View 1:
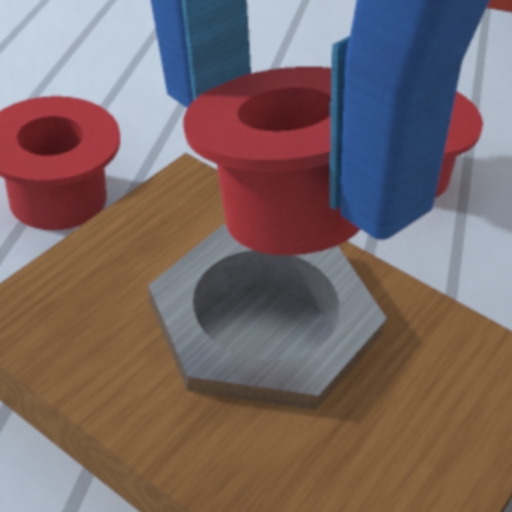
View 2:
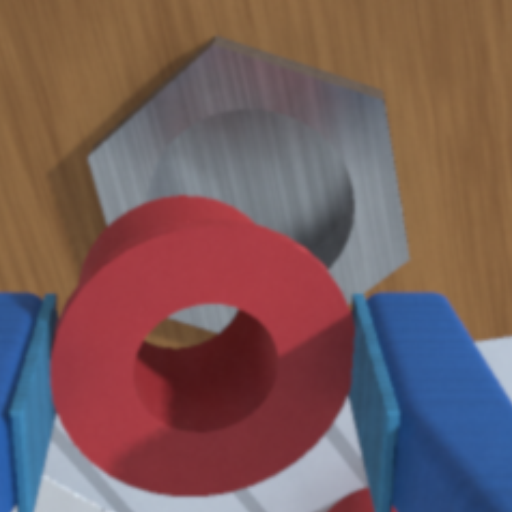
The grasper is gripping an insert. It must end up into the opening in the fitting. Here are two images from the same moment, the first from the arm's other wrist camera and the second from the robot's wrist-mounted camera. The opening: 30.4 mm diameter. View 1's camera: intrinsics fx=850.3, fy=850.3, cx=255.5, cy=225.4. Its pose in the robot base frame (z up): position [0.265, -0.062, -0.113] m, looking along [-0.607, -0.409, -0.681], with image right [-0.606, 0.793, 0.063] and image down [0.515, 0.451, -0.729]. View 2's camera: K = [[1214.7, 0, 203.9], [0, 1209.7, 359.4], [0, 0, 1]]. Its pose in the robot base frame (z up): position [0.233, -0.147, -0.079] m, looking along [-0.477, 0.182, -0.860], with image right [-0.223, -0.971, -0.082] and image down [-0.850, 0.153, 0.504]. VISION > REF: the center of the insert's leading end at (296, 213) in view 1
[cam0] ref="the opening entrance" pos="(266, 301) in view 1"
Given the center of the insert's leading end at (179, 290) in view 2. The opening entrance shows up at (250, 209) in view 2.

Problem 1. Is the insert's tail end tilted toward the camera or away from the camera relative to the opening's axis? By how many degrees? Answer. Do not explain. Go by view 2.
toward, 3°
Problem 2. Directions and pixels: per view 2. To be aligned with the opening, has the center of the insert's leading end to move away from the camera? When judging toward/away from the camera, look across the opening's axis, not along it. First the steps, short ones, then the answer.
View 2: leading end at (179, 290), opening at (250, 209)
View 1: leading end at (296, 213), opening at (266, 301)
Let g be the gap along the axis, d the offset away from view 2's camera, and s the offset to the right in view 2
s ≈ -7.5 mm
In view 2 it looks 11.0 mm out along the axis: 0.4 g + 0.92 d + 0.05 s = 11.0
In view 1 it looks 15.9 mm out along the axis: 0.67 g + 0.44 d + 0.6 s = 15.9
Solving: g = 31.3 mm, d = -1.2 mm
Final answer: yes
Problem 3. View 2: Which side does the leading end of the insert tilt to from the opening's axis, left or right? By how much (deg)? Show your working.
Leading end at (179, 290)
20 mm back along its center line: (205, 368)
If it were straight, that would be at (161, 373)
The difference has a component of 42.7 px right
At about 9.12 px/mm, that's 42.7 / 9.12 = 4.7 mm
Its tail end leans asin(4.7 / 20) = 14° that way, so its leading end points left
Final answer: left, 14°
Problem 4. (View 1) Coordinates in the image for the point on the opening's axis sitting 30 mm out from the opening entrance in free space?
(278, 191)
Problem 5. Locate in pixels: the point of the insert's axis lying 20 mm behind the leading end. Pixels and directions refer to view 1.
(286, 110)
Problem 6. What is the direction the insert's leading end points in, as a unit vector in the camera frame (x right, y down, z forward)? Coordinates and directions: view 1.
[0.11, 0.83, 0.54]
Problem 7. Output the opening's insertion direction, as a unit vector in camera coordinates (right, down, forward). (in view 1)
[-0.06, 0.73, 0.68]
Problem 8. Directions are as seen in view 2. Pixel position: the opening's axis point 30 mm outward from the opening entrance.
(238, 303)
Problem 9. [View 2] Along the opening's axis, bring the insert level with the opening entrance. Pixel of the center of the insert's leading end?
(200, 194)
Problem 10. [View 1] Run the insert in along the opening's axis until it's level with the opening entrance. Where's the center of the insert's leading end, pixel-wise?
(282, 328)
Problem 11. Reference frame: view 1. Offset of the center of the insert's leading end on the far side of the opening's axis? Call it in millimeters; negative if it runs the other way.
-6.6
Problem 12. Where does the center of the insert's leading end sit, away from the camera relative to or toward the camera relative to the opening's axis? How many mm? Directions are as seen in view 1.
toward, 6.6 mm
